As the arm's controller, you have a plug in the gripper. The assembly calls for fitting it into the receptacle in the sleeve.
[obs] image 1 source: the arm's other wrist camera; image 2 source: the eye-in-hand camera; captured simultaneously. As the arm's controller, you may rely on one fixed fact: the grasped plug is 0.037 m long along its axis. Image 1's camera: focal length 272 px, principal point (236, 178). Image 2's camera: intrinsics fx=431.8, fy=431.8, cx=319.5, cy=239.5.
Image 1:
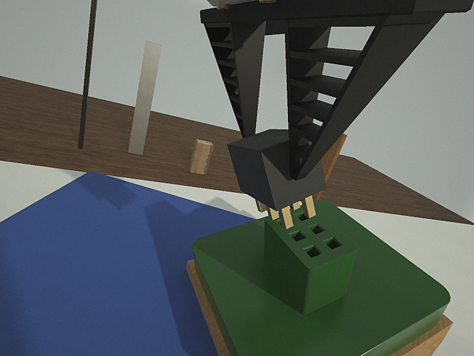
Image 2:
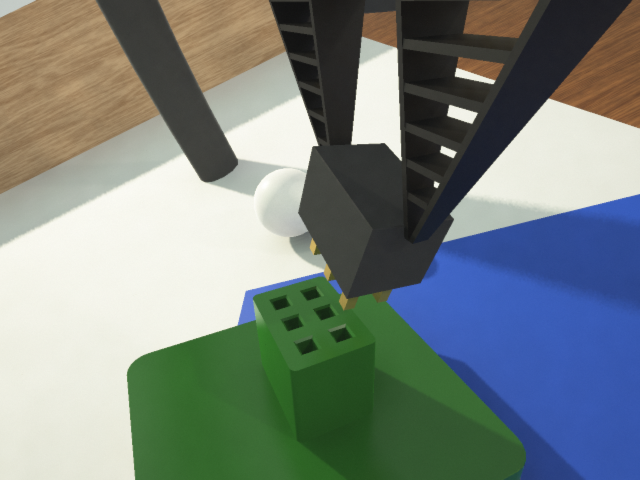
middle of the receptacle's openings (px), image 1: (307, 231)
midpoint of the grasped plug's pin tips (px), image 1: (284, 212)
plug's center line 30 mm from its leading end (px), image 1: (270, 153)
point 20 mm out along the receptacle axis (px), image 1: (311, 200)
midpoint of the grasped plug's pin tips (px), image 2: (346, 273)
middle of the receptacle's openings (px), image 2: (309, 316)
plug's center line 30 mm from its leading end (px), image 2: (372, 201)
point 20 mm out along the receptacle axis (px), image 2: (306, 267)
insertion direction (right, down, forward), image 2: [0.04, 0.87, 0.50]
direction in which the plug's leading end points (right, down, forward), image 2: [-0.20, 0.73, 0.65]
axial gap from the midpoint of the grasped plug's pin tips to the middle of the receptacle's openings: 15 mm
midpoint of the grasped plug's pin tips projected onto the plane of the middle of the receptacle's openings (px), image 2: (347, 309)
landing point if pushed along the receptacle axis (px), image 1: (283, 236)
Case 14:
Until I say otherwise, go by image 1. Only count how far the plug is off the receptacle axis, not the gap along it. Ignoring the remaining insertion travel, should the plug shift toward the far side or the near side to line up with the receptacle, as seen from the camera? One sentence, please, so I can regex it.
It should shift toward the far side.
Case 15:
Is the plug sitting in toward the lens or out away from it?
in
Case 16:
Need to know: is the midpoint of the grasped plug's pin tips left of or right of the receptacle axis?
left
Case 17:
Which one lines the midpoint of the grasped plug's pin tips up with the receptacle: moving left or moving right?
right
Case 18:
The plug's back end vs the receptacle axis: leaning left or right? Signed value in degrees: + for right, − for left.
-16.1
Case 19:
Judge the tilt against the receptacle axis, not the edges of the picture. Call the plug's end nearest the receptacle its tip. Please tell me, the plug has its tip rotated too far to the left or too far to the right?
Too far to the right.
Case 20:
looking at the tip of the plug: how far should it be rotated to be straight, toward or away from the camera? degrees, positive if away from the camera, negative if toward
+8.6°
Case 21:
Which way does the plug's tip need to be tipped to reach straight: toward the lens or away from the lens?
Away from the lens, by 8.6°.
